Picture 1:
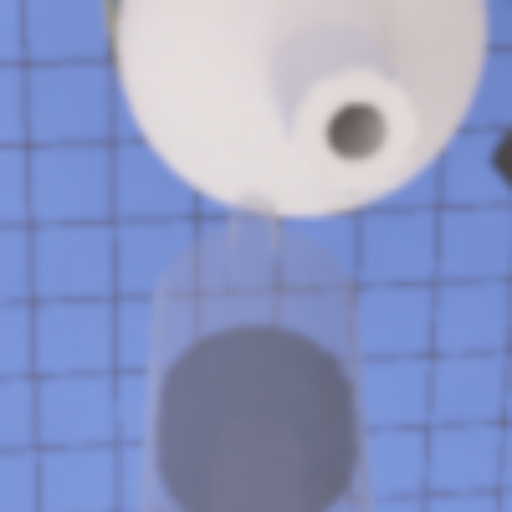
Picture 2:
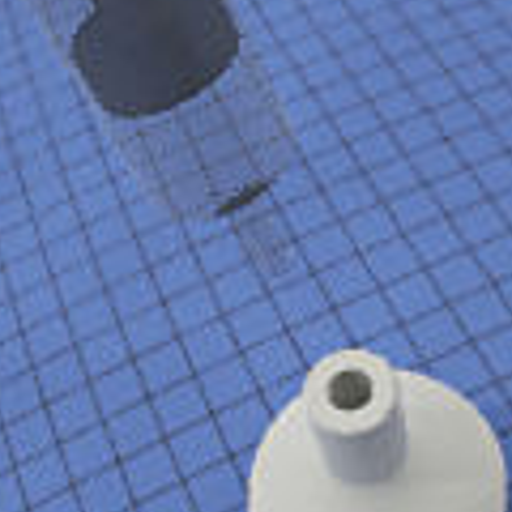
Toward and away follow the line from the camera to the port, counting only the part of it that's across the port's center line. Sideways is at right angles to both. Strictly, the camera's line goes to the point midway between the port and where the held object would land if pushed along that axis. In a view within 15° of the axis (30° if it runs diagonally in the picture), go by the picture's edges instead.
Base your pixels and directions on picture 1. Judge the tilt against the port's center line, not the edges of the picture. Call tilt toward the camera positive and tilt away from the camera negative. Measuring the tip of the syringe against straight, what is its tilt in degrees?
+3°
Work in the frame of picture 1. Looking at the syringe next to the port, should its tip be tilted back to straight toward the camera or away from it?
Its tip should be tilted back away from the camera.
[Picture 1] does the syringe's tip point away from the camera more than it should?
no
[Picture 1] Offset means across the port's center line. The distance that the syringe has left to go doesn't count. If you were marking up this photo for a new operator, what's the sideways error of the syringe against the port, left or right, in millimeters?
Left, 11.2 mm
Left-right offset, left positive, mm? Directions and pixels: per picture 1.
11.2 mm
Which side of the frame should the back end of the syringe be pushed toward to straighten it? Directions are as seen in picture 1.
Right
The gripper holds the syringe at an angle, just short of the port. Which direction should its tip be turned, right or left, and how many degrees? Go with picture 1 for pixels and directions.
Left, 11 degrees
